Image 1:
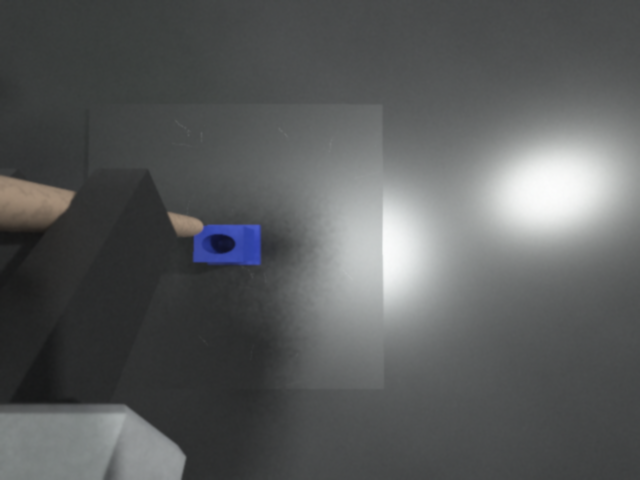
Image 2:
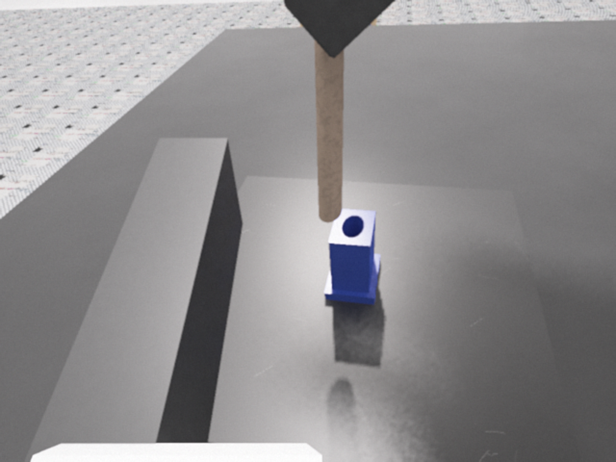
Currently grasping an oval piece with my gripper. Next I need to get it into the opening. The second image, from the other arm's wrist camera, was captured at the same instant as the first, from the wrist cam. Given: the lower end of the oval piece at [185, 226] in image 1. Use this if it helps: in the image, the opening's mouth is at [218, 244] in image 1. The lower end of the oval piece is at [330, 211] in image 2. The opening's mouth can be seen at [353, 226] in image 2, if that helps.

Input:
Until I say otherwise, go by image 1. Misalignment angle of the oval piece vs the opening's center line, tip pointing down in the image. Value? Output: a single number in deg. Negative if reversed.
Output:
-1
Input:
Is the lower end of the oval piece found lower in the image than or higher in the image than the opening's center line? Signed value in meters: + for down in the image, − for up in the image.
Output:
-0.005
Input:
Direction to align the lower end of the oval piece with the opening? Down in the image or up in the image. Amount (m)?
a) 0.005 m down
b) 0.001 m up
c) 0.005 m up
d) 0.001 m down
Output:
a
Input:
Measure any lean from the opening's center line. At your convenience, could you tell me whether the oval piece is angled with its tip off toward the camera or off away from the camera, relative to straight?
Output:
Away
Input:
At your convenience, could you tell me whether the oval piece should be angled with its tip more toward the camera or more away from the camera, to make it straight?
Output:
Toward
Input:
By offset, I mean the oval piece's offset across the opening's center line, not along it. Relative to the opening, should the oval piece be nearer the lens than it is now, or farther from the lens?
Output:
Nearer
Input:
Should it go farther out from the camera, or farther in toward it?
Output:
Farther in toward the camera, 8 mm.
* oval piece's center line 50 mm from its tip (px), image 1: [92, 215]
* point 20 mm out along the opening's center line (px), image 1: [198, 242]
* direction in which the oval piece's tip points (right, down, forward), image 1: [-0.06, 0.00, 1.00]
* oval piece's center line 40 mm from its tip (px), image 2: [329, 74]
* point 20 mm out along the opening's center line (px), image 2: [352, 173]
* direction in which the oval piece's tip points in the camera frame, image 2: [0.02, 0.81, 0.58]
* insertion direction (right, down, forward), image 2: [0.06, 0.78, 0.62]
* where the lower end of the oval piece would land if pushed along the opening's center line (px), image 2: [331, 240]
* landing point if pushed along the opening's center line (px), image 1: [197, 228]
